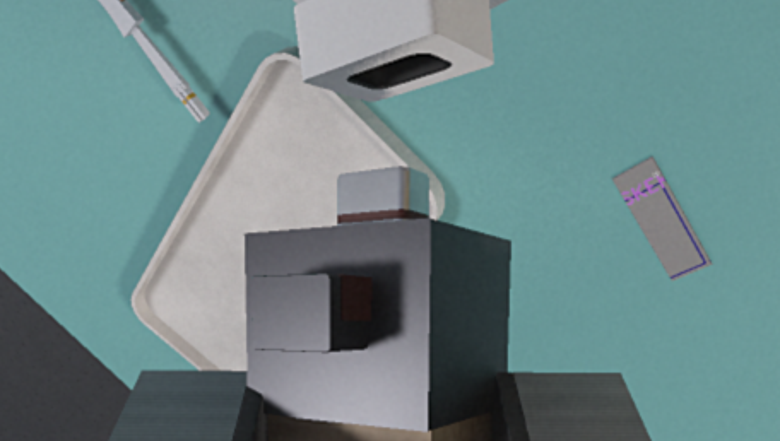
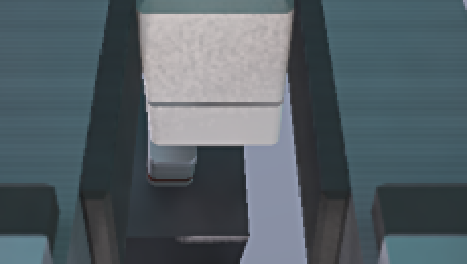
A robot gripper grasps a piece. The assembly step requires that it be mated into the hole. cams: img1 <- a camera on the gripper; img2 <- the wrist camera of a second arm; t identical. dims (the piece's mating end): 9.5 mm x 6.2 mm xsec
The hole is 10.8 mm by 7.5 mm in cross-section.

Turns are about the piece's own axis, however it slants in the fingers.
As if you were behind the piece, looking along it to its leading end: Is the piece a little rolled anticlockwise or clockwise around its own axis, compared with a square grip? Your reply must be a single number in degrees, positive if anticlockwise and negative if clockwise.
+32

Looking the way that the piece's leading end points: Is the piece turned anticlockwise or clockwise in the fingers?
anticlockwise

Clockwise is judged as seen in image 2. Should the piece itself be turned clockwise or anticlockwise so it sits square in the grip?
anticlockwise
